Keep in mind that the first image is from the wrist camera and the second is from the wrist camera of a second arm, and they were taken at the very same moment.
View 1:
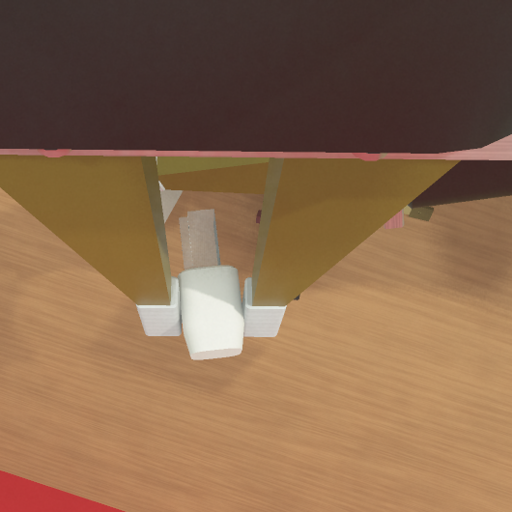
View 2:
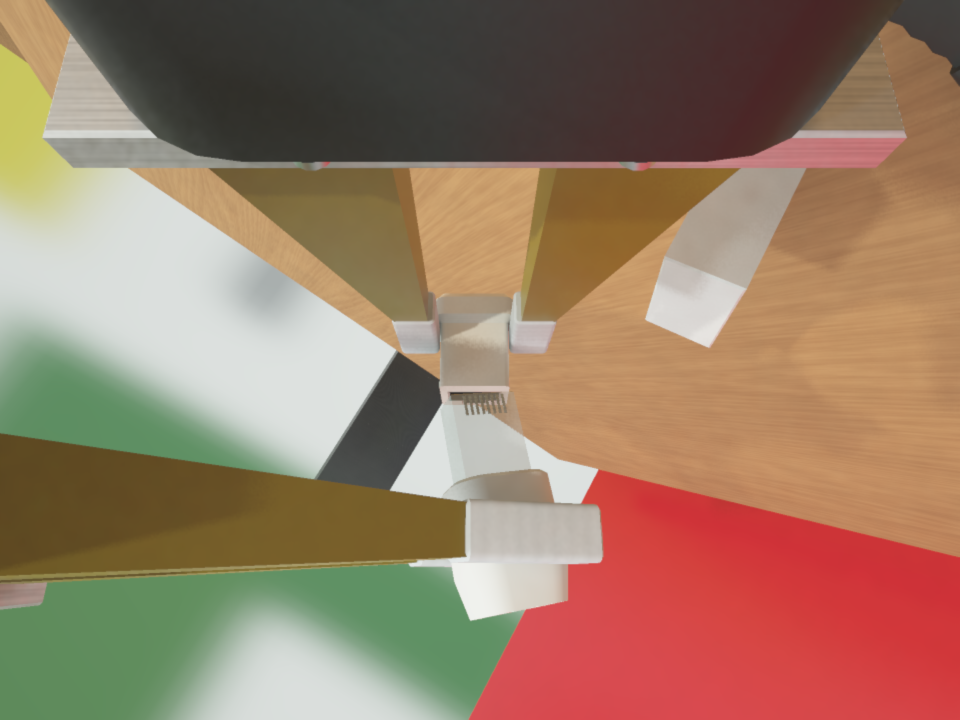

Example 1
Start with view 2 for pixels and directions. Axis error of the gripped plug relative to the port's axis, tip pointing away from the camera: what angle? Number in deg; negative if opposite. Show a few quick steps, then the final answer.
If it were straight, the gripped plug would be seen about 73° from end-on
It's seen about 70° from end-on
Its rear end leans 73 - 70 = 3° toward the camera, so its tip points away from the camera
=> 3
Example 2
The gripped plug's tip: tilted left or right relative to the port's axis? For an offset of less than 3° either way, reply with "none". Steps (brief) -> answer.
Tip at (476, 399)
30 mm back along its center line: (512, 577)
If it were straight, that would be at (476, 581)
The difference has a component of 35.4 px right
At about 6.37 px/mm, that's 35.4 / 6.37 = 5.6 mm
Its rear end leans asin(5.6 / 30) = 11° that way, so its tip points left
=> Left
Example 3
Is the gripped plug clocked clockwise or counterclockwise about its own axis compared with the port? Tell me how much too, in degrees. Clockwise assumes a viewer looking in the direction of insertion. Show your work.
Across its tip, its midline runs from (445, 401) to (506, 397)
Matched to the port, that would run from (443, 405) to (508, 393)
So it's rolled about 19° clockwise
=> 19° clockwise
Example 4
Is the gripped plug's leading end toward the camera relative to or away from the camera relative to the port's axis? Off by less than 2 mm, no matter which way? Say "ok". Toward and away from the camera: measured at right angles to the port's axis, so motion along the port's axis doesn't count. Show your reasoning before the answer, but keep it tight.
View 2: tip at (476, 399), port at (474, 396)
View 1: tip at (200, 218), port at (72, 201)
Let g be the gap along the axis, d the offset away from view 2's camera, and s the offset to the right in view 2
s ≈ 0.4 mm
In view 2 it looks 0.6 mm out along the axis: 0.96 g + 0.29 d = 0.6
In view 1 it looks 31.4 mm across the axis (right is positive): -0.82 d + 0.57 s = 31.4
Solving: g = 12.1 mm, d = -38.0 mm
=> Toward
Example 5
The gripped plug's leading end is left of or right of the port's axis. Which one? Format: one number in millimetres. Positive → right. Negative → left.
0.4
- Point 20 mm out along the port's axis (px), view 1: (66, 266)
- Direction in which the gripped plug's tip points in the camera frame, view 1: [-0.11, -0.98, 0.14]
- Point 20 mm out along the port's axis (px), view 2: (474, 478)
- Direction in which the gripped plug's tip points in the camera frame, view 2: [-0.19, -0.90, 0.39]
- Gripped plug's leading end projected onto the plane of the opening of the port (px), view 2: (476, 335)
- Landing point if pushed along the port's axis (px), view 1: (201, 176)
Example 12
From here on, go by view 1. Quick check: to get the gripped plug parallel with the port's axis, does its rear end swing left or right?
Left
